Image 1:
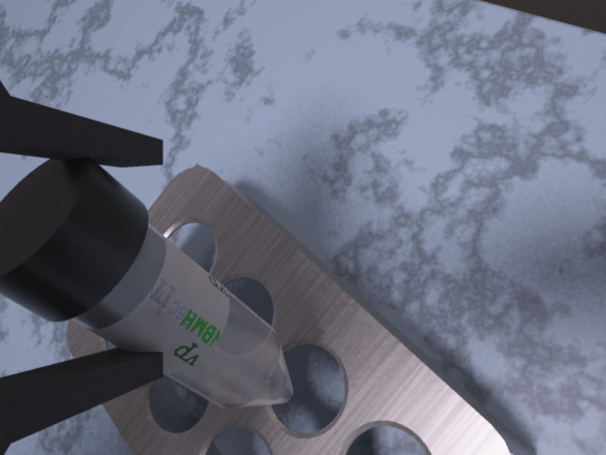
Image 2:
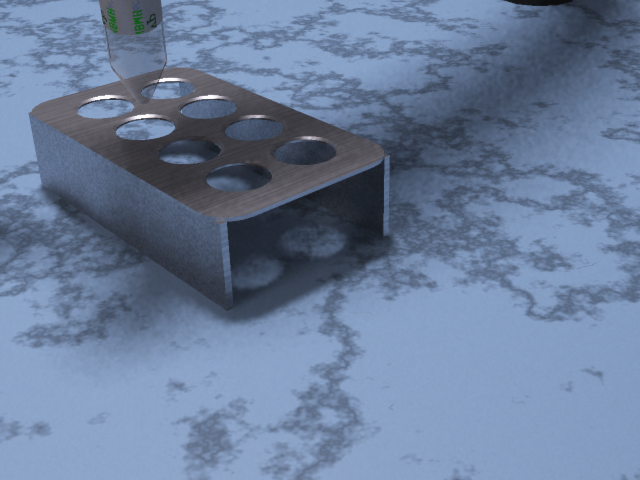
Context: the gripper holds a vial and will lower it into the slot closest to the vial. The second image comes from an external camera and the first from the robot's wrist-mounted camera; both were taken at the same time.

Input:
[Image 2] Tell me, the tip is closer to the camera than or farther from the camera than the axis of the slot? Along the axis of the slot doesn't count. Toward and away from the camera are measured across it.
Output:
Farther

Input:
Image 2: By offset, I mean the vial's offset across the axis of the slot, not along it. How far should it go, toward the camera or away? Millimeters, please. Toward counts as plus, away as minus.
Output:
+1.7 mm

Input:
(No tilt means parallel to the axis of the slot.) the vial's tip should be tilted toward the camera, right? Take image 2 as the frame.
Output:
yes

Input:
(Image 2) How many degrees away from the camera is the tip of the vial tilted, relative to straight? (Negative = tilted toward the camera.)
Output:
20°
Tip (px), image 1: (284, 393)
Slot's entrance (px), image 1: (304, 387)
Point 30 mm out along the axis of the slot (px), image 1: (250, 383)
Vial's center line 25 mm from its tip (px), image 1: (231, 355)
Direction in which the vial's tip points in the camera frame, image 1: [0.49, 0.57, 0.66]
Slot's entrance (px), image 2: (145, 126)
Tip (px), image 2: (143, 99)
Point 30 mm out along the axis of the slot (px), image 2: (137, 59)
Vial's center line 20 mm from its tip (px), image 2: (138, 62)
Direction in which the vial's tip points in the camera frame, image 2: [-0.04, 0.65, 0.76]
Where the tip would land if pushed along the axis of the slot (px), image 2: (147, 125)
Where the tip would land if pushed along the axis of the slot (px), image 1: (303, 394)

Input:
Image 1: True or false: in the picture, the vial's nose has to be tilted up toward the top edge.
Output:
True

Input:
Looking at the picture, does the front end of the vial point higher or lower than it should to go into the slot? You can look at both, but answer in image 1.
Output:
lower
